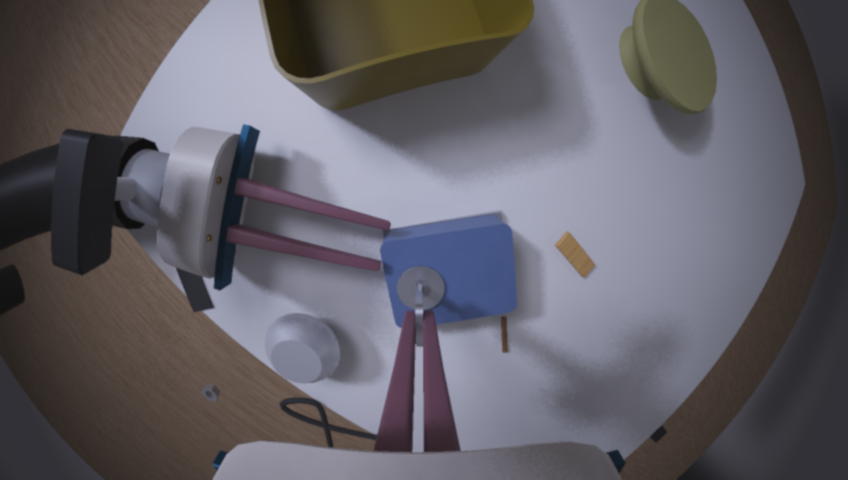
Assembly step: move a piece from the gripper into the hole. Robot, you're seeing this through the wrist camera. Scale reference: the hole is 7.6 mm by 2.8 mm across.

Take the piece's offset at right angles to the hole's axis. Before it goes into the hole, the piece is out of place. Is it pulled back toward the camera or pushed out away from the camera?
Pulled back

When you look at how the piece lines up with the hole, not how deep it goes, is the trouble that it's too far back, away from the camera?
No

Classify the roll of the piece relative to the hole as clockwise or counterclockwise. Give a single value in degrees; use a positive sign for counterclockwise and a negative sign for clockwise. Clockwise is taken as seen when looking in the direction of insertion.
-8

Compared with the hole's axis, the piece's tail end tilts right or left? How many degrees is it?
0 degrees

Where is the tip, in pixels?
[420, 287]

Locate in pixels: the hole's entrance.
[420, 289]

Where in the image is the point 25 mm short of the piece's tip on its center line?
[419, 305]

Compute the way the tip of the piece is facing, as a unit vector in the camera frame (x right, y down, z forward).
[-0.01, -0.25, 0.97]

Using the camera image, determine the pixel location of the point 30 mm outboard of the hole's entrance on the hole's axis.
[420, 311]

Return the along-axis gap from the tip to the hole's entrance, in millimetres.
1.5

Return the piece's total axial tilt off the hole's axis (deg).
0
